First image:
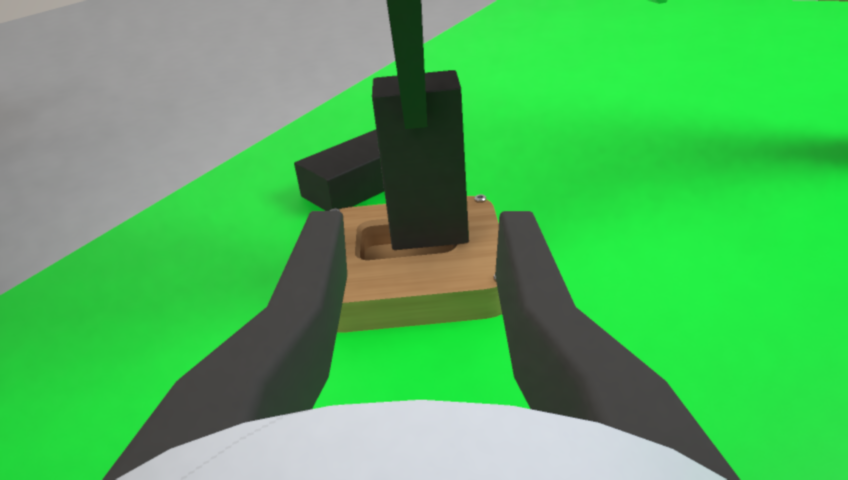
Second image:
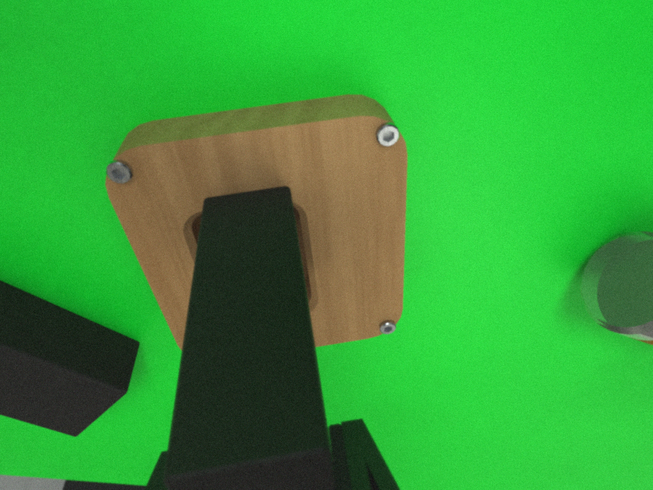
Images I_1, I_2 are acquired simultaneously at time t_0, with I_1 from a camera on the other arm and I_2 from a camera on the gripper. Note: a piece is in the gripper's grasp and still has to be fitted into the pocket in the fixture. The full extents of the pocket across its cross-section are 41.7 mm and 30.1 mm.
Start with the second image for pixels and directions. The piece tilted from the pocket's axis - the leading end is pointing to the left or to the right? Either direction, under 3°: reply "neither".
neither
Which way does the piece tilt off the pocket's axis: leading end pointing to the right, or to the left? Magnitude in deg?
Left, 1°
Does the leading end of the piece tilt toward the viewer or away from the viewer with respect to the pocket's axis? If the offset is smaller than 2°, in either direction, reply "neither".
neither
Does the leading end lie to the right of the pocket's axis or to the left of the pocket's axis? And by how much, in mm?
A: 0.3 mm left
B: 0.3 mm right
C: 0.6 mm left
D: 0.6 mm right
D
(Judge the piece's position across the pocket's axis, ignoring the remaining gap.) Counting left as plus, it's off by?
-0.6 mm
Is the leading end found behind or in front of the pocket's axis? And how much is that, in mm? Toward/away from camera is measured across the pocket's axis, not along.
In front, 11.2 mm
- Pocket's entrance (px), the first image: (405,235)
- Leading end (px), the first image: (429,233)
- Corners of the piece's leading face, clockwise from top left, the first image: (392,224), (463,217), (468,243), (393,250)
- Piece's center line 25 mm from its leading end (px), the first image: (424,185)
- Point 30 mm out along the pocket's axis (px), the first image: (398,177)
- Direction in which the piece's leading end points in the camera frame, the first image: [0.08, 0.84, 0.54]
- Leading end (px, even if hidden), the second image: (258,242)
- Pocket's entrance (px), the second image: (256,269)
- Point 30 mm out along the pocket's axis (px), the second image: (257,349)
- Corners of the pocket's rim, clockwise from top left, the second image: (186,220), (297,203), (313,309), (222,324)
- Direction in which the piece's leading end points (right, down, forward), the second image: [-0.14, -0.61, 0.78]
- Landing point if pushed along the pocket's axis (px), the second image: (258,239)
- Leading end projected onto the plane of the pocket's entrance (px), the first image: (429,236)
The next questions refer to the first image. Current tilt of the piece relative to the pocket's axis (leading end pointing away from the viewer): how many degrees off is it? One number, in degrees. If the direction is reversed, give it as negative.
1
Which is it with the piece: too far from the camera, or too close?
Too close to the camera, 2.7 mm.
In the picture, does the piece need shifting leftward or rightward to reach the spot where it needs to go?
It needs shifting leftward.
